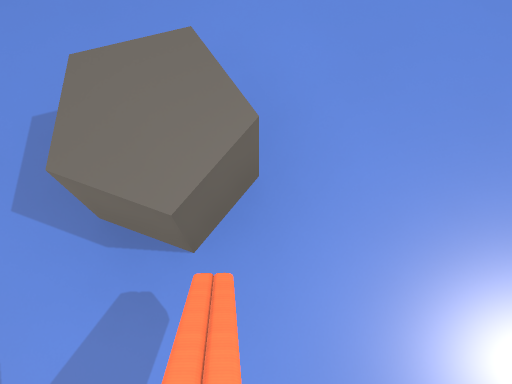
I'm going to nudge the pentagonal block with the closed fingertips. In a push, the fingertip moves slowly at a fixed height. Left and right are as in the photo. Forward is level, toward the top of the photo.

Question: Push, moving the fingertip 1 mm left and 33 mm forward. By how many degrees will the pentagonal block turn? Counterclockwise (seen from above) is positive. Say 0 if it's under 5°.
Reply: 13

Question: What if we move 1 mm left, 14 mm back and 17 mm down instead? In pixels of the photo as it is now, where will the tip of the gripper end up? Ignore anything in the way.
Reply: [215, 352]

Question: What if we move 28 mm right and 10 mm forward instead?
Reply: [333, 246]
